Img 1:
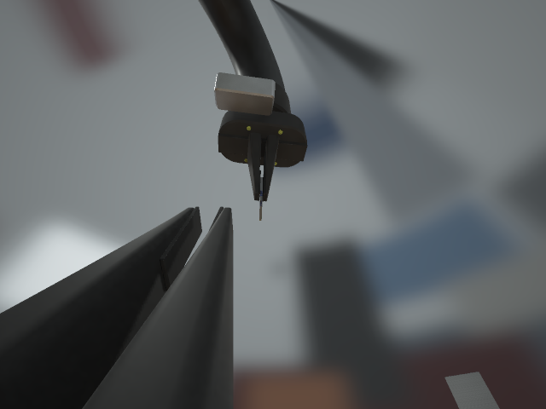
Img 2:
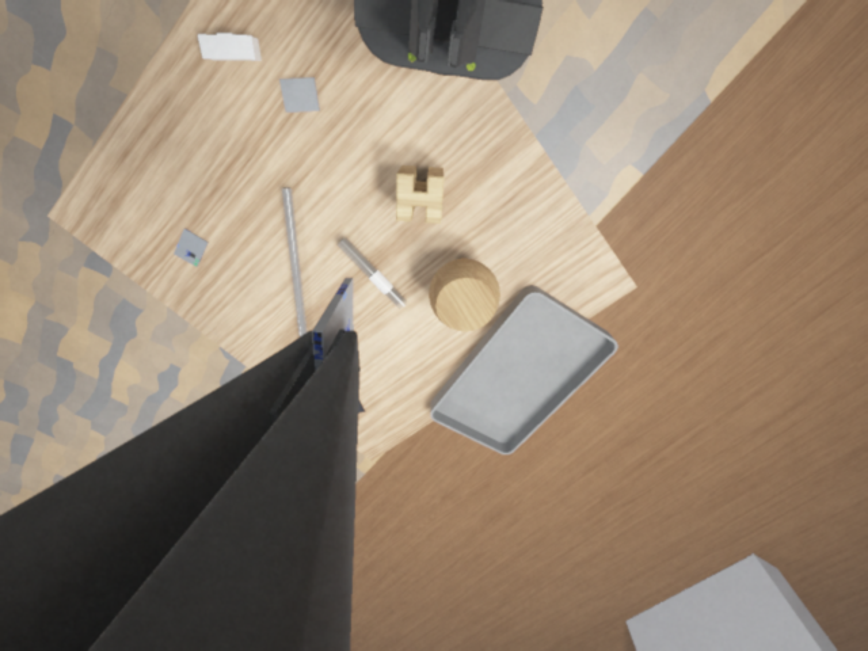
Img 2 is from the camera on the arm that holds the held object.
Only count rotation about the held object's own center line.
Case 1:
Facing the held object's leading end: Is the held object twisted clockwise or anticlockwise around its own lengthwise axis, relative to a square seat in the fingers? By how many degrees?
Anticlockwise, 5°
